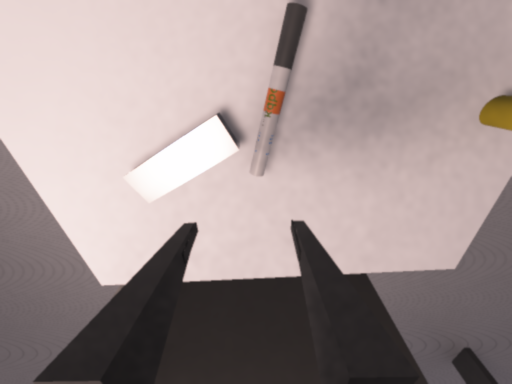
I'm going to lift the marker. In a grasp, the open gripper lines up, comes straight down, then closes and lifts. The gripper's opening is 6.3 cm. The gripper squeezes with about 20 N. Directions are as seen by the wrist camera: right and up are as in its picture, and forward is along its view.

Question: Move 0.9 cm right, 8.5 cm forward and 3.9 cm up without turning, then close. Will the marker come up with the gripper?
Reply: No
